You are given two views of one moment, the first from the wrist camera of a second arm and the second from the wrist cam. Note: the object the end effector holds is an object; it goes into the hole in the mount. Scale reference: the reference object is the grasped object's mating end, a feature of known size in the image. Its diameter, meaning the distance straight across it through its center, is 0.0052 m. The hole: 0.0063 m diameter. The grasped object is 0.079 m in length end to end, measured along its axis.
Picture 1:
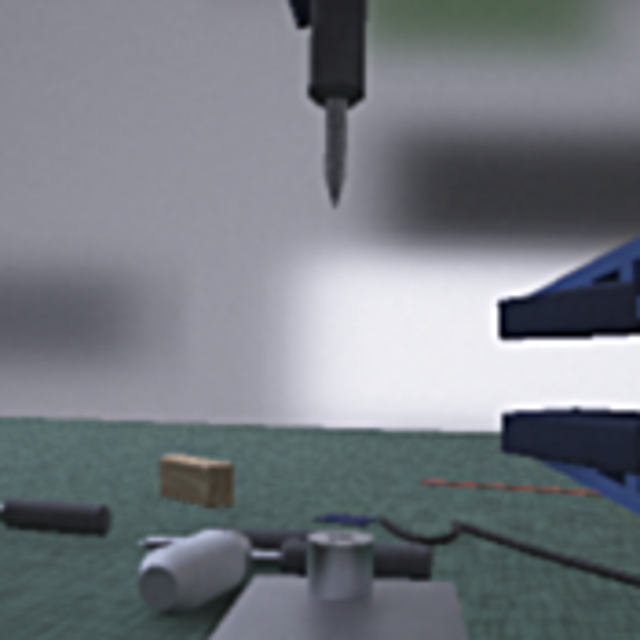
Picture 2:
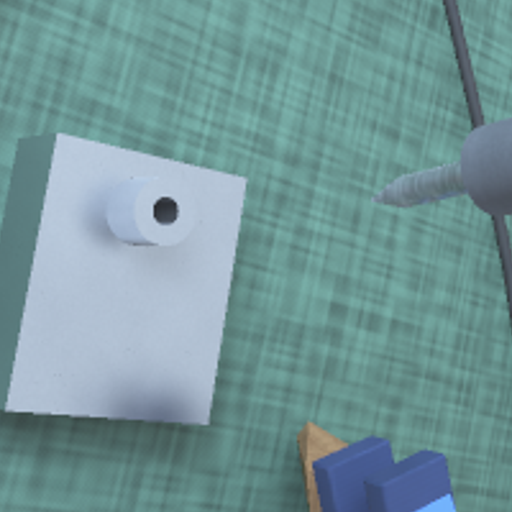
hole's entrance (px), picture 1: (340, 537)
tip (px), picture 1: (334, 207)
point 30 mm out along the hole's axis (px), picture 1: (343, 407)
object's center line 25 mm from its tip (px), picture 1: (336, 109)
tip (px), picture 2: (373, 199)
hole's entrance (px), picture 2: (165, 211)
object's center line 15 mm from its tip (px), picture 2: (432, 185)
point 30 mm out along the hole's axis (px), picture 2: (240, 209)
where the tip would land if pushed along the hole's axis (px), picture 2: (153, 205)
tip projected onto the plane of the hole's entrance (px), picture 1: (327, 536)
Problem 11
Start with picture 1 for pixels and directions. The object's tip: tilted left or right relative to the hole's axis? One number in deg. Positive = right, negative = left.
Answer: 1
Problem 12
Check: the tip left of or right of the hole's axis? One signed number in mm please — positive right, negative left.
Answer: -3.1
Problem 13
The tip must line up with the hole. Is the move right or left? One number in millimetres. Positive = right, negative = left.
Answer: 3.1
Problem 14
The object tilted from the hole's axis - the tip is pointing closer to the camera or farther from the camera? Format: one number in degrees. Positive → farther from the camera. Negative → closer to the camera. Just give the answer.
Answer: -8
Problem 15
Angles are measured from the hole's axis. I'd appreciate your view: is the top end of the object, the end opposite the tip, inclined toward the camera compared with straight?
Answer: No
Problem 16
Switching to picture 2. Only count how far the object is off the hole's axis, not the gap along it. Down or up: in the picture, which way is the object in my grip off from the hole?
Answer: up
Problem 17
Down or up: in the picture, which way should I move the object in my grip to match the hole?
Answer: down
